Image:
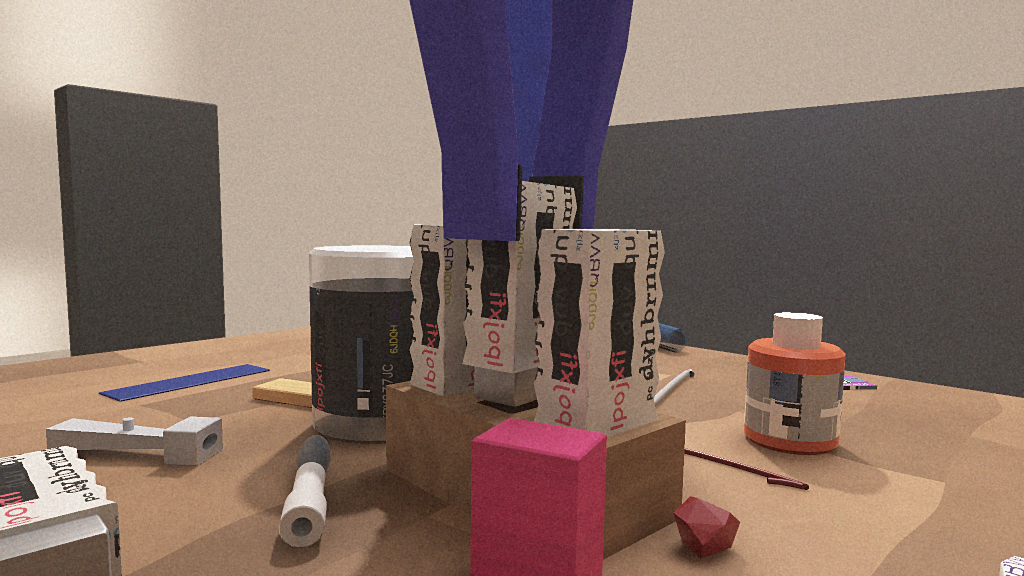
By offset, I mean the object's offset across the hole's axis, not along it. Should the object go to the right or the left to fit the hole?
It should go to the right.
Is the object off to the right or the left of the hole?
It's off to the left.
